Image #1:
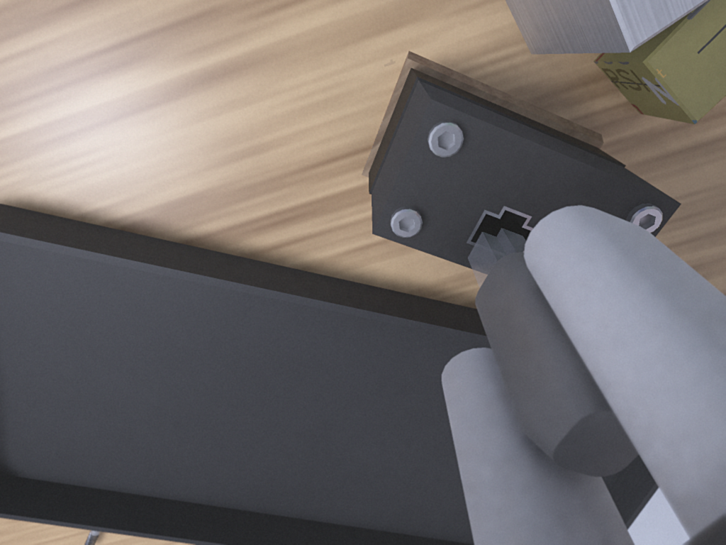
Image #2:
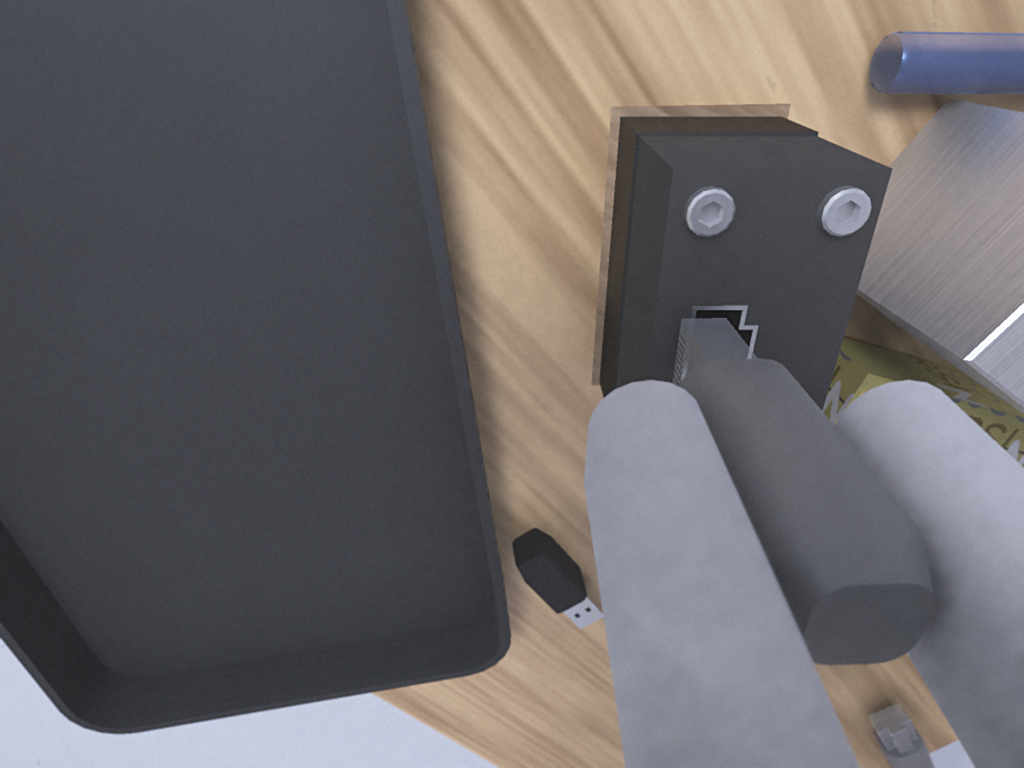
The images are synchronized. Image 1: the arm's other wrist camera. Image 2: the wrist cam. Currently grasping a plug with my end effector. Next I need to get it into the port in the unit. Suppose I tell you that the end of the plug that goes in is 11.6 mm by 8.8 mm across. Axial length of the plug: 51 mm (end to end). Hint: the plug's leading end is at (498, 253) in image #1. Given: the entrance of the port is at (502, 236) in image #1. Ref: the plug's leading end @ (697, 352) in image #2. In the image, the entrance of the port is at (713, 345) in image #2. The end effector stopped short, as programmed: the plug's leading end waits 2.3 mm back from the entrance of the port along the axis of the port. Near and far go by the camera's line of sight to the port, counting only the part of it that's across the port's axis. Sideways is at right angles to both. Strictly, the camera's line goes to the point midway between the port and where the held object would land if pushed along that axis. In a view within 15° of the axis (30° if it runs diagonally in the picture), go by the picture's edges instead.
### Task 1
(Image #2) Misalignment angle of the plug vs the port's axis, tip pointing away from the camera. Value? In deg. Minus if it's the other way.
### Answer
0
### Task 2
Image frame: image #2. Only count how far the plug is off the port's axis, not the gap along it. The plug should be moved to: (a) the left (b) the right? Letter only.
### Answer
b
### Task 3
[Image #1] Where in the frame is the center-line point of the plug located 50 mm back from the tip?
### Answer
(600, 442)
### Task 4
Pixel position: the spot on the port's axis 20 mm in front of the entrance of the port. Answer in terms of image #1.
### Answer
(531, 286)
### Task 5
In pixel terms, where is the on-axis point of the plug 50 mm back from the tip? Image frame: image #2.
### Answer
(863, 621)
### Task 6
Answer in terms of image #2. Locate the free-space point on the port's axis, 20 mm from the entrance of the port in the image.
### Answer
(757, 416)
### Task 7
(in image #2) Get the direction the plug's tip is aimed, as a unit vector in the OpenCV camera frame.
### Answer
[-0.03, -0.49, 0.87]
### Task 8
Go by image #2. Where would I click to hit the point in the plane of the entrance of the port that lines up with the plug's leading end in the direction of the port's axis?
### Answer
(693, 345)
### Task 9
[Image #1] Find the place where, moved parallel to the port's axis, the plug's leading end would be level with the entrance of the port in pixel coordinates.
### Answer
(496, 248)
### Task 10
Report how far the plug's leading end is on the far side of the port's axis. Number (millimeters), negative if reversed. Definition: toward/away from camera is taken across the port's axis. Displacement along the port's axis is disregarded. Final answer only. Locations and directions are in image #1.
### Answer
+1.8
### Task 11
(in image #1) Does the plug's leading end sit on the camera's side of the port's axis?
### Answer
No
